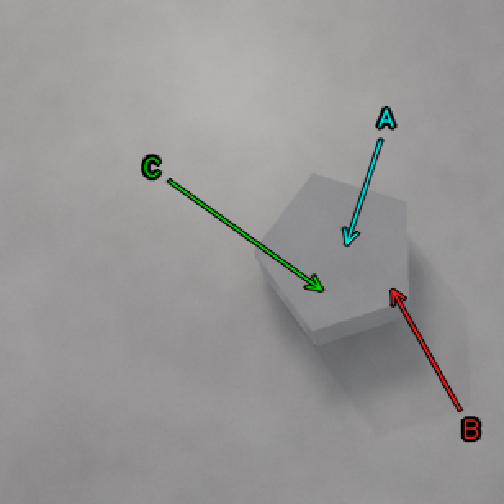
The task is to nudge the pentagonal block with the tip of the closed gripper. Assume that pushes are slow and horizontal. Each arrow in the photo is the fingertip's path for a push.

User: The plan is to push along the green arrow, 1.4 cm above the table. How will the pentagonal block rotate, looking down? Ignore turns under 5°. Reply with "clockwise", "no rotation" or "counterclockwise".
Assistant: counterclockwise

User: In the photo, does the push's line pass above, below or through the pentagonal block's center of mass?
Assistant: Below it
